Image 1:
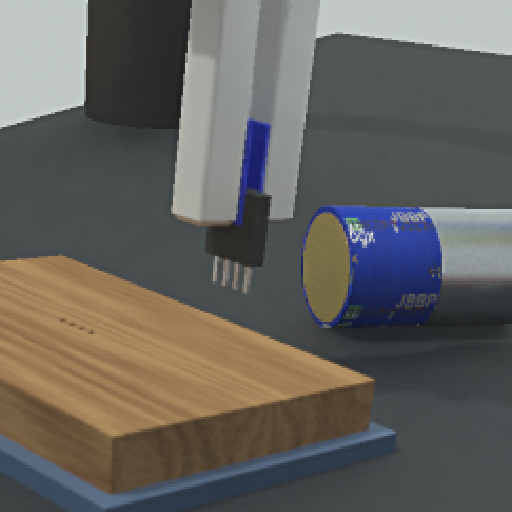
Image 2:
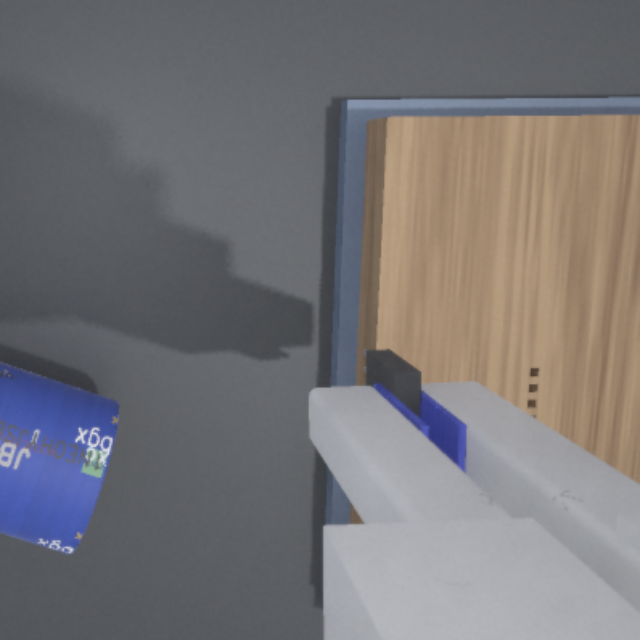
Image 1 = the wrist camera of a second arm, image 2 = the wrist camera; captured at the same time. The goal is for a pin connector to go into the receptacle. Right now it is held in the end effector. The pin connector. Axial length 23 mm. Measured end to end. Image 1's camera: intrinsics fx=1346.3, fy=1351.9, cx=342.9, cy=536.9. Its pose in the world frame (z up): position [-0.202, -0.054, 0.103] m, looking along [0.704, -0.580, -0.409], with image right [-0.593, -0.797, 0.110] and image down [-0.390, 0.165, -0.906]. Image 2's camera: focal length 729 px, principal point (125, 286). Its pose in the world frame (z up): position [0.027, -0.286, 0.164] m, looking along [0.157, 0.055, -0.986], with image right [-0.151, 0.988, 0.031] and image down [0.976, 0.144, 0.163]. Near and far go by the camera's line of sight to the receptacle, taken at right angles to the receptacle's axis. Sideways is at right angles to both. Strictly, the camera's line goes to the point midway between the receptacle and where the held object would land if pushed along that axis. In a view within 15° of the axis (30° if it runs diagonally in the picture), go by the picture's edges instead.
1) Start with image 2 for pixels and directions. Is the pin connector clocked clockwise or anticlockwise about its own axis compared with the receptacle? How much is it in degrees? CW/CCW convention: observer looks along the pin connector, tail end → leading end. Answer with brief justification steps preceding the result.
Across its leading end, its midline runs from (366, 404) to (366, 349)
Matched to the receptacle, that would run from (365, 404) to (367, 349)
So it's rolled about 2° anticlockwise
=> 2 deg anticlockwise

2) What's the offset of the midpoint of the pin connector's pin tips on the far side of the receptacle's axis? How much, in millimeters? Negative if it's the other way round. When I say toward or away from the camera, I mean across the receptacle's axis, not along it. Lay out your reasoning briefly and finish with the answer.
Image 2: leading end at (366, 377), receptacle at (532, 396)
Image 1: leading end at (230, 287), receptacle at (77, 325)
Let g be the gap along the axis, d the offset away from image 2's camera, and s the offset downward in image 2
s ≈ 15.1 mm
In image 2 it looks -26.7 mm out along the axis: 0.58 g + 0.82 d - 0.06 s = -26.7
In image 1 it looks 11.1 mm out along the axis: 0.96 g - 0.02 d + 0.28 s = 11.1
Solving: g = 6.4 mm, d = -36.0 mm
=> -36.0
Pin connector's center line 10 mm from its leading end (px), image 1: (235, 244)
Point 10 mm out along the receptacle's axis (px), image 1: (78, 281)
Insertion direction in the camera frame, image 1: [-0.11, 0.91, 0.41]
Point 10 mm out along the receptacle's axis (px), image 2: (561, 411)
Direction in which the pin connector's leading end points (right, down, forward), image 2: [0.02, -0.16, 0.99]
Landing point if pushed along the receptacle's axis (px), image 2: (355, 368)
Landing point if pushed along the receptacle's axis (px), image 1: (228, 314)

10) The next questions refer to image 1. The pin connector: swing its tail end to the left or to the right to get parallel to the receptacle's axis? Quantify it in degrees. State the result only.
2 deg left
